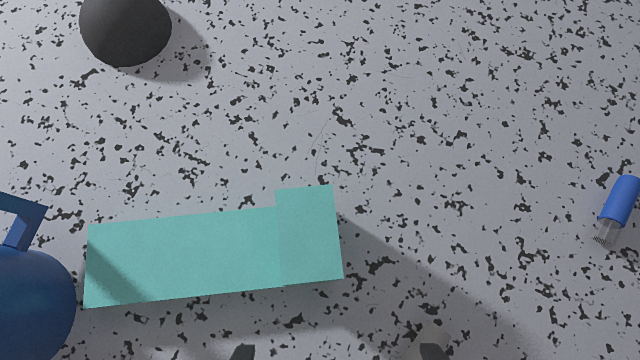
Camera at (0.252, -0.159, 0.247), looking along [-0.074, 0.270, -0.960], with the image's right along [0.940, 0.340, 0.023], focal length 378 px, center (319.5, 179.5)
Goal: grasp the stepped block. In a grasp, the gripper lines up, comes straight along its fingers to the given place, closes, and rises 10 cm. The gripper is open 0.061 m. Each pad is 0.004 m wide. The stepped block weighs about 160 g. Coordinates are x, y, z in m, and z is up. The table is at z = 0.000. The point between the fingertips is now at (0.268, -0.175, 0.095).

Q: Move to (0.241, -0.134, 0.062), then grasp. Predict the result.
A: The fingers miss it, and close on air.
